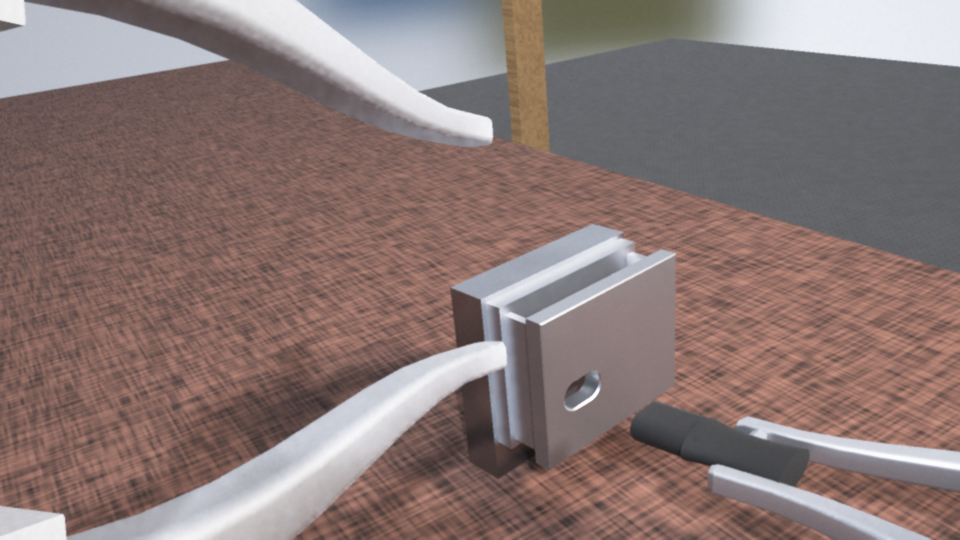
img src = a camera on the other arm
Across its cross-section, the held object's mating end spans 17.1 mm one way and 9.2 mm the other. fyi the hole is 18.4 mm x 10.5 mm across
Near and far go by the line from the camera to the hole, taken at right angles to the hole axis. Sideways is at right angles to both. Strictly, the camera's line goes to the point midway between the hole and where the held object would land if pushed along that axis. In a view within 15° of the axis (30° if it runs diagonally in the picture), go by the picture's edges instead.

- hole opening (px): (583, 390)
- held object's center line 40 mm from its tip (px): (761, 460)
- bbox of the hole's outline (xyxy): [565, 372, 600, 409]
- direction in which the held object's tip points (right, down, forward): [-0.71, -0.17, 0.68]
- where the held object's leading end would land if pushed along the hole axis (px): (576, 388)
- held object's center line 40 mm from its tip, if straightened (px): (757, 471)

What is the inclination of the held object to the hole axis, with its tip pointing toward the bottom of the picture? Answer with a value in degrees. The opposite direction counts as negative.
+4.7

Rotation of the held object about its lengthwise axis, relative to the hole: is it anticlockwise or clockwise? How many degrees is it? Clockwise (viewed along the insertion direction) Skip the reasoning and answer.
0.0°

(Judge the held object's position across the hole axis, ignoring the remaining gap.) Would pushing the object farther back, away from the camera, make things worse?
No

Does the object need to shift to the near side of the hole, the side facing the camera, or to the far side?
far
